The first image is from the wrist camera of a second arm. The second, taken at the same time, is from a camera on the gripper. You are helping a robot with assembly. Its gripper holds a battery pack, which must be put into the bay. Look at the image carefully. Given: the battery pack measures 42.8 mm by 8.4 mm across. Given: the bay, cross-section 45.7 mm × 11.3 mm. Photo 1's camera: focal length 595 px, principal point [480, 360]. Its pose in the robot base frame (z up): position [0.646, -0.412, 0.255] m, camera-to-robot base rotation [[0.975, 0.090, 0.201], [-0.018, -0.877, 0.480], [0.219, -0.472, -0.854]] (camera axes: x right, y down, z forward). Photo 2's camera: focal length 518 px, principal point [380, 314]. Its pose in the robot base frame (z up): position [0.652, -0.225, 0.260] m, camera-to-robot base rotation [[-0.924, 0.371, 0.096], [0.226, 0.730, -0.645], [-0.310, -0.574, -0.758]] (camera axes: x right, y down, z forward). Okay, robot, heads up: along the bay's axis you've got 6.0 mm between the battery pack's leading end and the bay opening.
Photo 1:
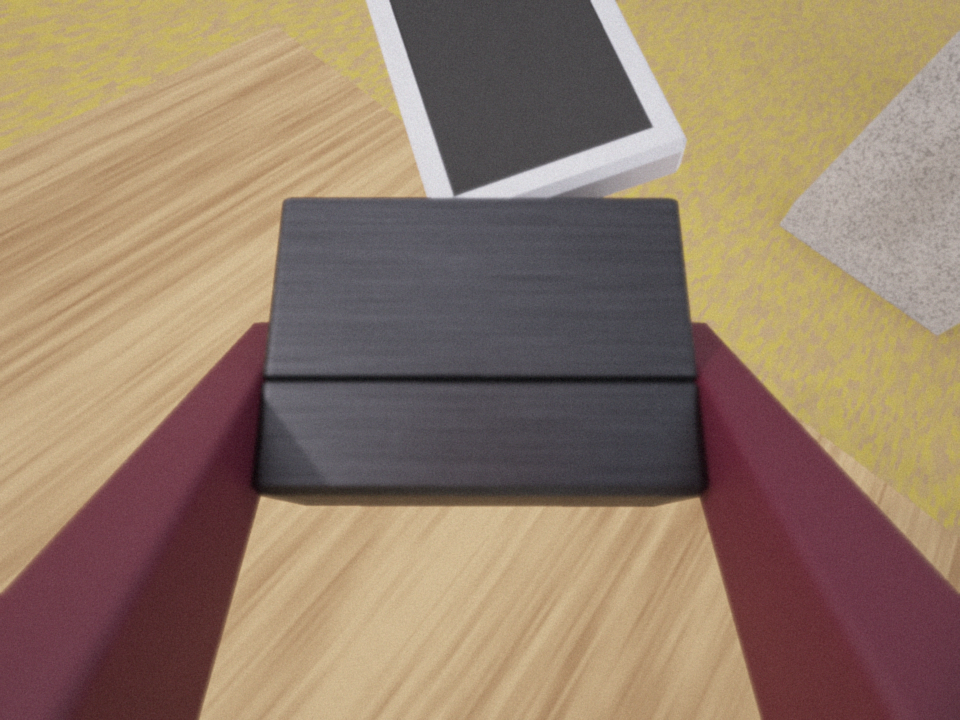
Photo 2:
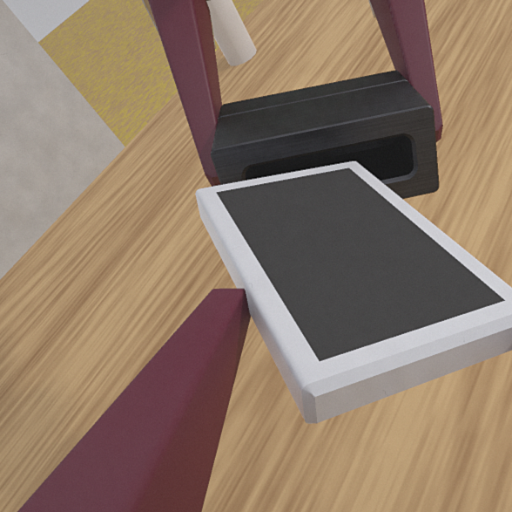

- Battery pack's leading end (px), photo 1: [563, 201]
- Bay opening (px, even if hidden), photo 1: [480, 237]
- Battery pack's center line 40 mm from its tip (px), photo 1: [494, 32]
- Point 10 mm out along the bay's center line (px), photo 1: [480, 184]
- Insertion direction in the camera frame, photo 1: [0.00, 0.96, -0.29]
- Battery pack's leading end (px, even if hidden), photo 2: [281, 187]
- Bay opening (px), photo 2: [331, 172]
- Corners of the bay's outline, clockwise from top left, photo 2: [242, 169], [411, 135], [415, 174], [254, 208]
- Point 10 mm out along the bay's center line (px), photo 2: [336, 187]
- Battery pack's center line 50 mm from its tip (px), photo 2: [365, 286]
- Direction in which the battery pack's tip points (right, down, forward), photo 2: [-0.46, -0.55, 0.70]
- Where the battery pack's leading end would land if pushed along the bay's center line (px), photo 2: [280, 178]
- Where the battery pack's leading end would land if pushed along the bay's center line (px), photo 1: [564, 233]
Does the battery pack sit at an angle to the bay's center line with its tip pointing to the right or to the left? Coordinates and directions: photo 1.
Right
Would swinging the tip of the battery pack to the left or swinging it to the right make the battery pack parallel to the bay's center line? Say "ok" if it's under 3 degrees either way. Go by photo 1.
Left
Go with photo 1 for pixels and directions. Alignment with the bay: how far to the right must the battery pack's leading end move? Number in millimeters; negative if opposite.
-14
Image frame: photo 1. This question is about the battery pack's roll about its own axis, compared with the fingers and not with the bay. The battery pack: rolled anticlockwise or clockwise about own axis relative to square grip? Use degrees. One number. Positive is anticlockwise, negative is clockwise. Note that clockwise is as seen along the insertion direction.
-1
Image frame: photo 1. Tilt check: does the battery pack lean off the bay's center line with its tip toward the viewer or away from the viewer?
Toward
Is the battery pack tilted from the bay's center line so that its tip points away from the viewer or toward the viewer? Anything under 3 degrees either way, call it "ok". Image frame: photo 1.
ok
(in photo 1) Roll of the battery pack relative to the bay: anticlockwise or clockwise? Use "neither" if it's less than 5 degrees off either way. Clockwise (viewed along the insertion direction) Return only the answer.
Clockwise
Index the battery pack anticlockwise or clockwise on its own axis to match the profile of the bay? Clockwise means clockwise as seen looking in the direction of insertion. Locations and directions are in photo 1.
Anticlockwise
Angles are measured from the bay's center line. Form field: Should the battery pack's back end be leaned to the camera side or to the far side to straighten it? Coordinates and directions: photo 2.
The back end should be leaned 3° to the camera side.
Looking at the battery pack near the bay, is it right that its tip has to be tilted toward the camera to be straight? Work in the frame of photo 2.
No
